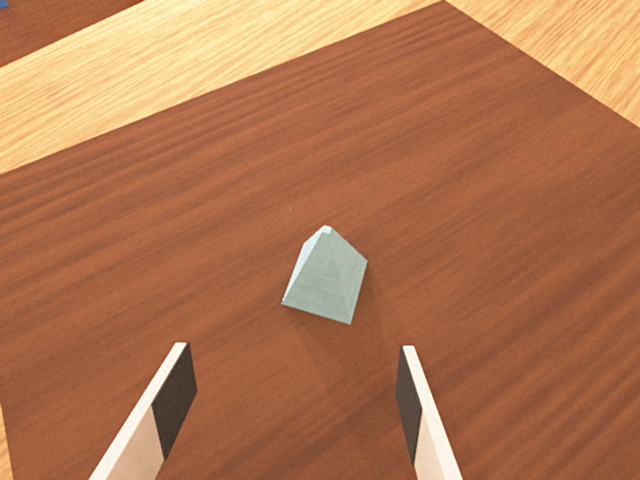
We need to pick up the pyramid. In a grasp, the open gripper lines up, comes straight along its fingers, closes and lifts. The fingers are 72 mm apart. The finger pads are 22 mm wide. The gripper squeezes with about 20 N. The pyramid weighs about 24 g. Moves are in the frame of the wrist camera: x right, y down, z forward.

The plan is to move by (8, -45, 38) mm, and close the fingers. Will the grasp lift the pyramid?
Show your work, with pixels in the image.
Open fingertips: (241, 240) and (396, 241)
Their height above the table: 30 mm
Way in: clear.
The fingers overlap it by 23 mm from their tips.
Width at the pads: 24 mm
Once gripped, the pads press on it about 20° from head-on.
Weight: about 24 g
Center of mass: (325, 270)
The pads can hold that.
Answer: Yes
